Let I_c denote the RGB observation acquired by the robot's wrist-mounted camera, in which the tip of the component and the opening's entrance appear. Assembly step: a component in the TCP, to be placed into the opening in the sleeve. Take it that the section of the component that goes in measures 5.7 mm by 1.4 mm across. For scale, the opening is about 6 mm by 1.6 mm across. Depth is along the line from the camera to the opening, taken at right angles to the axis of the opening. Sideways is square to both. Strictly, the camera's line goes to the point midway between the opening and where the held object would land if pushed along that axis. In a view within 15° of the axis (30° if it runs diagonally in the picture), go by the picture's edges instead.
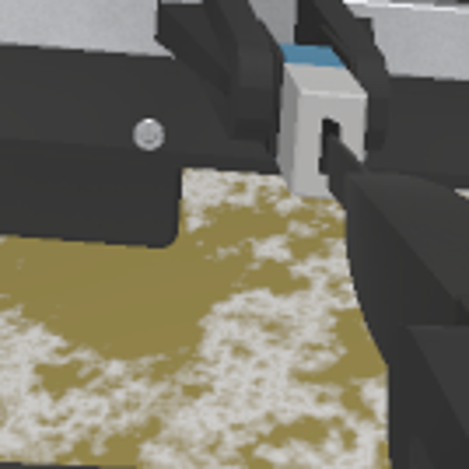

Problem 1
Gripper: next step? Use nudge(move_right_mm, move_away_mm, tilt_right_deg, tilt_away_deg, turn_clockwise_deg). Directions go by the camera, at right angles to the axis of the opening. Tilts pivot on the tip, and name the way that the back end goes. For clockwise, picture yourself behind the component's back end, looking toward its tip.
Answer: nudge(0.4, 2.1, -5, -3, 3)
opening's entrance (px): (329, 146)
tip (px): (333, 160)
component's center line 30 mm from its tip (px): (444, 292)
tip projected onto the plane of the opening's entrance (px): (317, 132)
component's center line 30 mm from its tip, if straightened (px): (405, 289)
